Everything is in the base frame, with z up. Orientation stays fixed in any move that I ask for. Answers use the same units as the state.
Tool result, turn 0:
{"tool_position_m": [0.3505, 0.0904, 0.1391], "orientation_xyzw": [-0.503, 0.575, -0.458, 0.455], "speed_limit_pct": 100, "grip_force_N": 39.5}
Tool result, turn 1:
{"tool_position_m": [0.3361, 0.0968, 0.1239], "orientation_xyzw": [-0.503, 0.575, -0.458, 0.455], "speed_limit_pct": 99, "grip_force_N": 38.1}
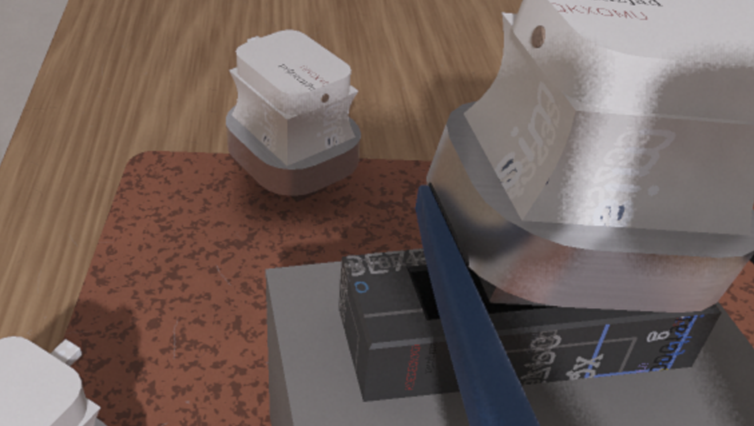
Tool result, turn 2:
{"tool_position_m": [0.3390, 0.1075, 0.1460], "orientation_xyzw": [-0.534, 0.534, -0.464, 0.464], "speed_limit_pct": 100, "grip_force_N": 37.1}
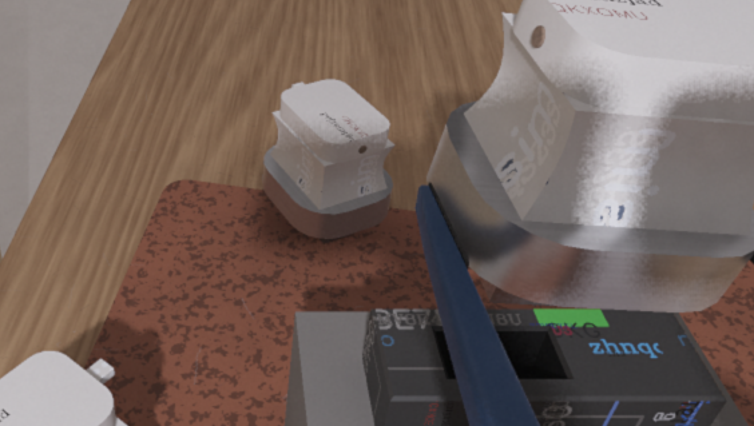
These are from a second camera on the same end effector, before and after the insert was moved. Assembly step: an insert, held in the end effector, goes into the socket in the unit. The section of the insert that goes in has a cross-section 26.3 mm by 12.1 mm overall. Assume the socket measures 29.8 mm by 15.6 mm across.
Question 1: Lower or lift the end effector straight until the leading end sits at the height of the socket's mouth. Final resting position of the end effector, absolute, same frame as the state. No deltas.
[0.3390, 0.1075, 0.1179]
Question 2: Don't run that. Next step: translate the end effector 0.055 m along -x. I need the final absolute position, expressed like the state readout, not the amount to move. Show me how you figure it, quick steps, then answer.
Now at [0.3390, 0.1075, 0.1460]
Move by [-0.0550, 0.0000, 0.0000]
x: 0.3390 - 0.0550 = 0.2840
y: 0.1075 + 0.0000 = 0.1075
z: 0.1460 + 0.0000 = 0.1460
Answer: [0.2840, 0.1075, 0.1460]
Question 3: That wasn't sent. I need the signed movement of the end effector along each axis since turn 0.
[-0.0115, 0.0171, 0.0069]
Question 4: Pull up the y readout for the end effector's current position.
0.1075
